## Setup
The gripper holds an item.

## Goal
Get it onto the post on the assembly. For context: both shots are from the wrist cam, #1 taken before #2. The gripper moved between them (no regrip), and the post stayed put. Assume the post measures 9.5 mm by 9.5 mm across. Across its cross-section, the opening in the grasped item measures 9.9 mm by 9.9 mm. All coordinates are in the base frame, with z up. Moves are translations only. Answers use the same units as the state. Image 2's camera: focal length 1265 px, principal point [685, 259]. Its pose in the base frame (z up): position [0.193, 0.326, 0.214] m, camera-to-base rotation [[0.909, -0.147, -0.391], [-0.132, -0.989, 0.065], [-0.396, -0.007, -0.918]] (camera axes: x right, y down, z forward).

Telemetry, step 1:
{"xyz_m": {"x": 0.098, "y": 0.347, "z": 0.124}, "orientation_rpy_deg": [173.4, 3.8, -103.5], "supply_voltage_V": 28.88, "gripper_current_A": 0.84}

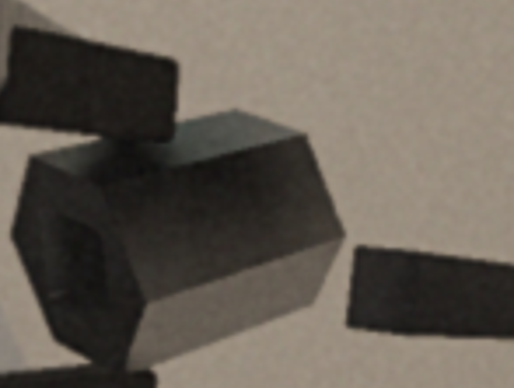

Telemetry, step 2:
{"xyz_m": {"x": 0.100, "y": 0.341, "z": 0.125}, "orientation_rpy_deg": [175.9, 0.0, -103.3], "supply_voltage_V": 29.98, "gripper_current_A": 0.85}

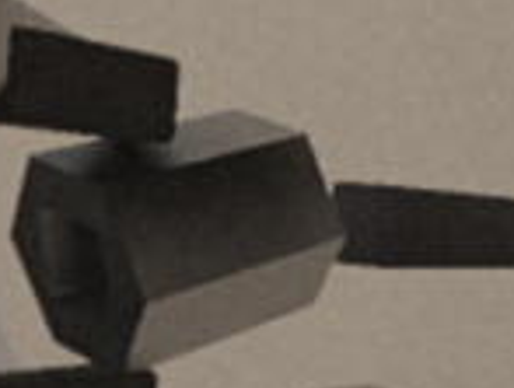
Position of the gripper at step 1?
{"x": 0.098, "y": 0.347, "z": 0.124}
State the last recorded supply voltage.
29.98 V
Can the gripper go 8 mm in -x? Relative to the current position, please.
{"x": -0.008, "y": 0.000, "z": 0.000}
